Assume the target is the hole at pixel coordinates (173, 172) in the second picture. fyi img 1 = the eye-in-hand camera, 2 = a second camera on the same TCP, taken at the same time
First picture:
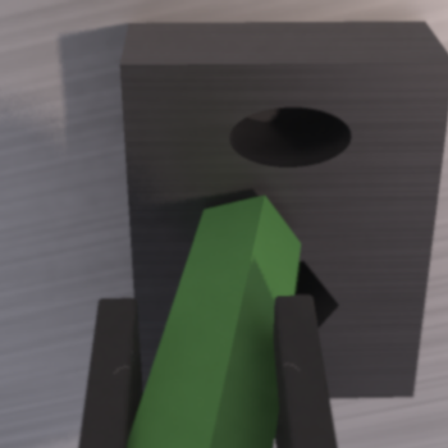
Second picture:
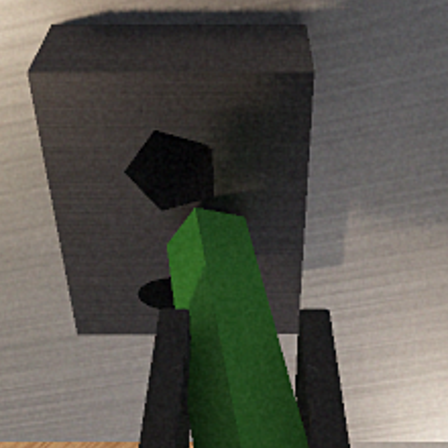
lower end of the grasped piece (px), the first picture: (247, 239)
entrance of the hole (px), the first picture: (284, 306)
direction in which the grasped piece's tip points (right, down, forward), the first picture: [0.12, -0.53, 0.84]
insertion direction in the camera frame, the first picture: [-0.03, -0.53, 0.85]
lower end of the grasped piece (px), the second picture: (209, 240)
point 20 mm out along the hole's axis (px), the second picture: (162, 249)
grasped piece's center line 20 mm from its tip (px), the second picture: (226, 320)
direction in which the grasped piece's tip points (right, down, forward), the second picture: [-0.15, -0.62, 0.77]
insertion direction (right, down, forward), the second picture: [0.00, -0.64, 0.77]
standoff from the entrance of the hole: 2 mm
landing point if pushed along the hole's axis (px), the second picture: (210, 233)
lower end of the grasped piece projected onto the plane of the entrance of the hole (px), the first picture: (247, 232)

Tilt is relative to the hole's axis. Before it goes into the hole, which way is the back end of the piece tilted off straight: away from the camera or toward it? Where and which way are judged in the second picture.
The back end is tilted 2° toward the camera.

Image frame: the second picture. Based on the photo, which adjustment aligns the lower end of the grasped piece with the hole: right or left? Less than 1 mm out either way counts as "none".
left

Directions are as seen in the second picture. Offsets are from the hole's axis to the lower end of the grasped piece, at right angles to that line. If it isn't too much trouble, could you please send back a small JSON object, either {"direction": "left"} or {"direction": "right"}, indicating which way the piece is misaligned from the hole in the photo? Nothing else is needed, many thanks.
{"direction": "right"}

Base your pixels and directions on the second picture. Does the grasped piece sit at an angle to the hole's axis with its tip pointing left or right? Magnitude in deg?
9 degrees left

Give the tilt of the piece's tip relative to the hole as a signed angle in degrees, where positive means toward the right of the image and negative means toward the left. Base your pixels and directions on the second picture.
-9°

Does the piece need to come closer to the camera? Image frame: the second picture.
Yes.

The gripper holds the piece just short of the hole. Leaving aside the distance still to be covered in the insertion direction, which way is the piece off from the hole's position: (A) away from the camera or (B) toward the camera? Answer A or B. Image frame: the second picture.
A
